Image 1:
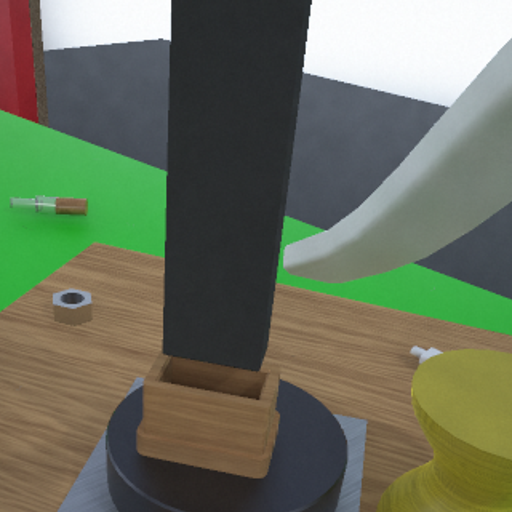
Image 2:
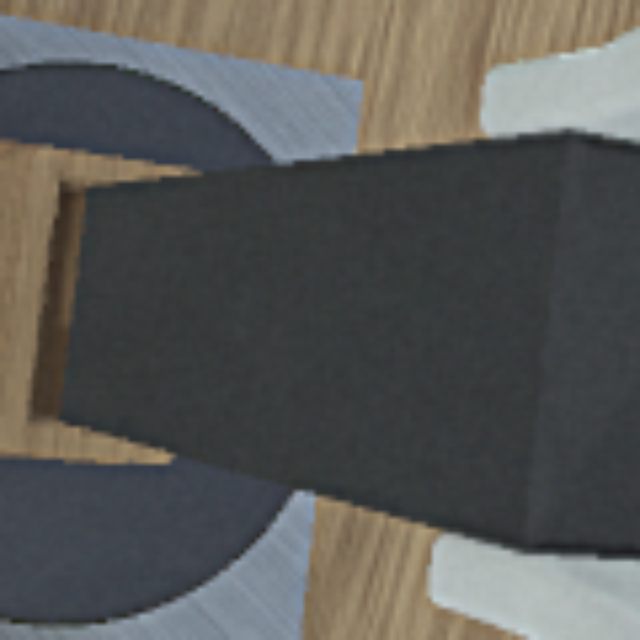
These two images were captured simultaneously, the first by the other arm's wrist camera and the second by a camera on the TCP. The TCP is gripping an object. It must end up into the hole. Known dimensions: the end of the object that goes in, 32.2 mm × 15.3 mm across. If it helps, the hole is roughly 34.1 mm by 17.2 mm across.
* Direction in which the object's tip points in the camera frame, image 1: [-0.07, 0.81, 0.59]
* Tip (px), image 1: (215, 353)
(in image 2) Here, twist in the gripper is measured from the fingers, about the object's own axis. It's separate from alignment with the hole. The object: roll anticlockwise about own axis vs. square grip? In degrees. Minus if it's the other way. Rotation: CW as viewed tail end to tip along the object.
0
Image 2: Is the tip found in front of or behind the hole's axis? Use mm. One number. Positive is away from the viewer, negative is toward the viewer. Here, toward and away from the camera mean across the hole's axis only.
0.0
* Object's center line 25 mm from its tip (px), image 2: (187, 314)
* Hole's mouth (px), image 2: (104, 308)
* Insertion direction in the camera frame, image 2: [-0.42, -0.01, 0.91]
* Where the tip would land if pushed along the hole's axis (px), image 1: (214, 375)
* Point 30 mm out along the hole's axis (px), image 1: (220, 295)
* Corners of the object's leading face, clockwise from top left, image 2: (91, 195), (181, 208), (156, 422), (65, 413)
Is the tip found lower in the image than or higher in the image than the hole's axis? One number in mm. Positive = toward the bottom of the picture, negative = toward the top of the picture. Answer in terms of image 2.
0.0
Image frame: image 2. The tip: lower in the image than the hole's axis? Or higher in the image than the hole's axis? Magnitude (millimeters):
0.0 mm
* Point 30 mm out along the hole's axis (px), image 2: (176, 314)
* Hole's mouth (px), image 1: (214, 375)
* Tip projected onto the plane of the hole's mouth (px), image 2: (104, 308)
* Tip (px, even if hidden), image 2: (124, 309)
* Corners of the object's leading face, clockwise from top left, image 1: (177, 335), (263, 351), (256, 371), (166, 355)
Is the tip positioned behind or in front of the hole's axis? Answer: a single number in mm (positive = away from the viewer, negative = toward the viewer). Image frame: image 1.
0.0
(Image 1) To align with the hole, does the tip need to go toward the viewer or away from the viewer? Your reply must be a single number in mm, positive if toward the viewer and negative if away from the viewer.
0.0
